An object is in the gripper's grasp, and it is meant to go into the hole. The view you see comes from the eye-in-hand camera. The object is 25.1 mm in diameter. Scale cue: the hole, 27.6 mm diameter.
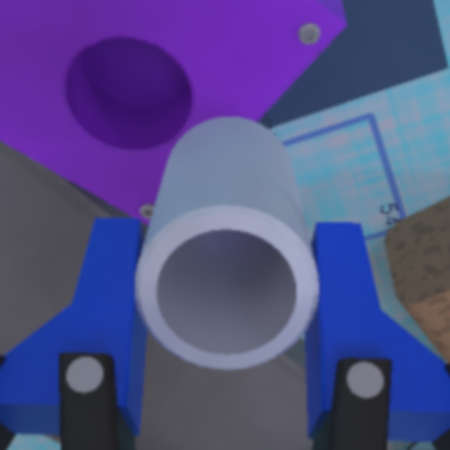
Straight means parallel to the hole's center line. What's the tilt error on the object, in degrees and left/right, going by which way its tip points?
2.3° right
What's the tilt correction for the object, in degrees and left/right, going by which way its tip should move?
2.3° left
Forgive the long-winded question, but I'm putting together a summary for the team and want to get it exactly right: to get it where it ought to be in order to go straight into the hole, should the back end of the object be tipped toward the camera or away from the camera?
Away
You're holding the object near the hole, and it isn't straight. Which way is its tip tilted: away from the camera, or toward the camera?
away
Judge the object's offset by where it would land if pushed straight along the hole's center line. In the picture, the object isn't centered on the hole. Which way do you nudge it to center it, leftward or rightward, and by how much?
Leftward, 22.6 mm
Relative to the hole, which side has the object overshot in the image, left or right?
Right
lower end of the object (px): (229, 180)
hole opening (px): (128, 99)
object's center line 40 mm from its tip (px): (227, 266)
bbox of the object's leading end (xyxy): [165, 116, 293, 240]
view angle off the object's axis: 18.2 degrees
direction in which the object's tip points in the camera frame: [0.01, -0.43, 0.90]
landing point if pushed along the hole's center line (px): (231, 110)
